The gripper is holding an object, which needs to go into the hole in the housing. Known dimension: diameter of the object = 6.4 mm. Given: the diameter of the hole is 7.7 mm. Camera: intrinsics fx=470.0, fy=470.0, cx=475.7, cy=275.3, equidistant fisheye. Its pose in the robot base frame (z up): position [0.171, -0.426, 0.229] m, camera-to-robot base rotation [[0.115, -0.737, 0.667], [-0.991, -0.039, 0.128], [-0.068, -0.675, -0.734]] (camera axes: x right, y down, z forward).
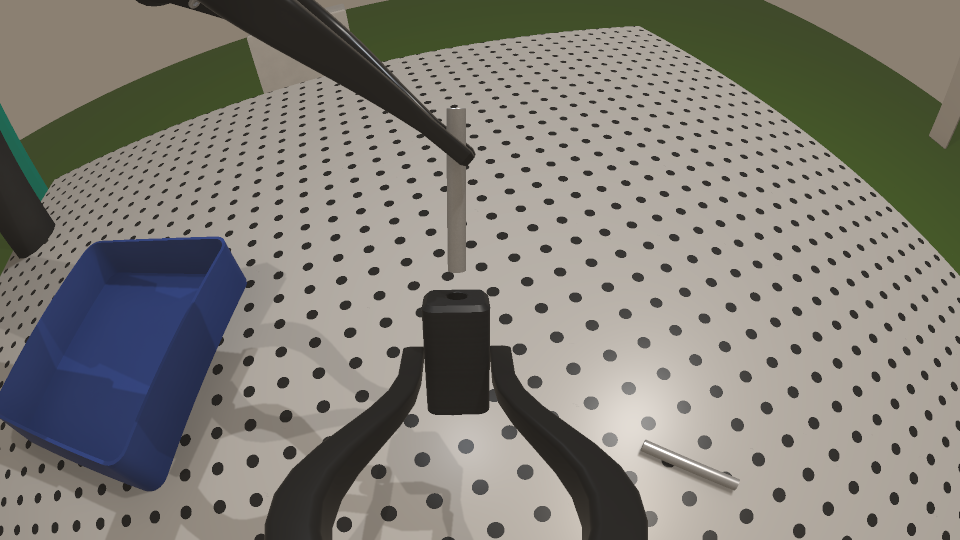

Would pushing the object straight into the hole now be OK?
Yes. It's lined up and straight, so slide it straight in.
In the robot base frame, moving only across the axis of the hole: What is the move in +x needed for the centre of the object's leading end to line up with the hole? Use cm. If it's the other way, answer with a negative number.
0.00
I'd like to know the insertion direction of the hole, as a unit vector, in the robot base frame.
[-0.48, 0.00, -0.88]
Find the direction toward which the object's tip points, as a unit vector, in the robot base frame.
[-0.48, 0.01, -0.88]
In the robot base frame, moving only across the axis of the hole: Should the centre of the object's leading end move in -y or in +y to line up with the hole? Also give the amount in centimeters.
0.02 cm +y
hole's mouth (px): (457,295)
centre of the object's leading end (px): (456,270)
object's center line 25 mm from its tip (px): (456,199)
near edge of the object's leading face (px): (457,272)
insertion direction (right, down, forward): [0.00, 0.95, 0.32]
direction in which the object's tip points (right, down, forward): [0.00, 0.95, 0.32]
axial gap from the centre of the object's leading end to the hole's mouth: 0.97 cm
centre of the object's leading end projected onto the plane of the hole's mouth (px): (457,295)
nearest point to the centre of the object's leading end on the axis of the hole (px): (456,270)
